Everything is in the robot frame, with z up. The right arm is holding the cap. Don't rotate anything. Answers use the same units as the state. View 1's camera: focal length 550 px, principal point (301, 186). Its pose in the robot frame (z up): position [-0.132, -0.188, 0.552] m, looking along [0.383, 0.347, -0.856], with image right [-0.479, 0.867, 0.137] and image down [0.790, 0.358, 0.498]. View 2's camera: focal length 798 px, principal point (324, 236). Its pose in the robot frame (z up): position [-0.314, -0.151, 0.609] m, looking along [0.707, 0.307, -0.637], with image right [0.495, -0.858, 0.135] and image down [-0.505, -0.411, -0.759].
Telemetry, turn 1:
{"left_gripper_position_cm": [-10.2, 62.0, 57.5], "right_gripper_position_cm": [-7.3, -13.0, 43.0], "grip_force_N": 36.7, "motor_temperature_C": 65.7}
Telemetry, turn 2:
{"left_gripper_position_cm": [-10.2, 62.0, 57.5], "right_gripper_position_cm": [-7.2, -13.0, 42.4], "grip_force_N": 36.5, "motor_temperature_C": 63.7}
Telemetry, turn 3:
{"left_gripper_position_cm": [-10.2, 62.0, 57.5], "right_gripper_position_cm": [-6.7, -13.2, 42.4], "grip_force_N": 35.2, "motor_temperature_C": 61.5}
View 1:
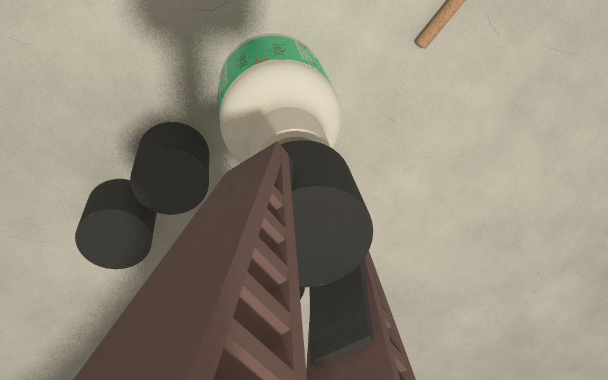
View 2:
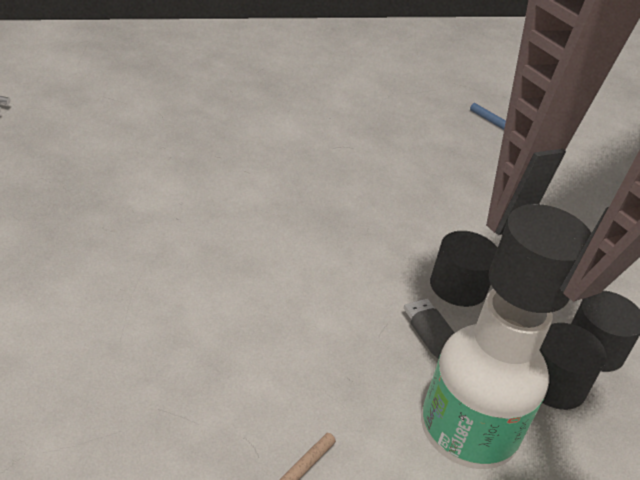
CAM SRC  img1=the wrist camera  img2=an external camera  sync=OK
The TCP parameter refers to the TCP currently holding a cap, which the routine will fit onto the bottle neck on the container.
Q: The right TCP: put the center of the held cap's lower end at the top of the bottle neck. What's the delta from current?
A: [0.0, 0.0, -1.3]
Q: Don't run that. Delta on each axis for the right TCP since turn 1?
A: [0.6, -0.2, -0.6]
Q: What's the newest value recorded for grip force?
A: 35.2 N
